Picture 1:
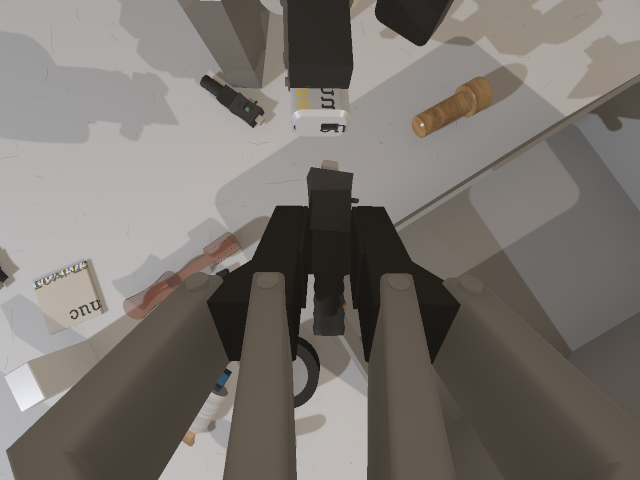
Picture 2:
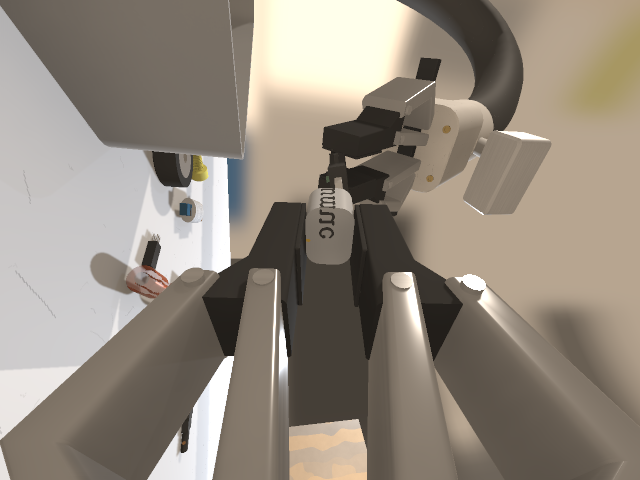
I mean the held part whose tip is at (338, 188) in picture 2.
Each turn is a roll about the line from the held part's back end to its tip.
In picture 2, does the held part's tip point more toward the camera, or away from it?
toward
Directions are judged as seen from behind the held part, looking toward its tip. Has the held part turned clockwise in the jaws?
yes
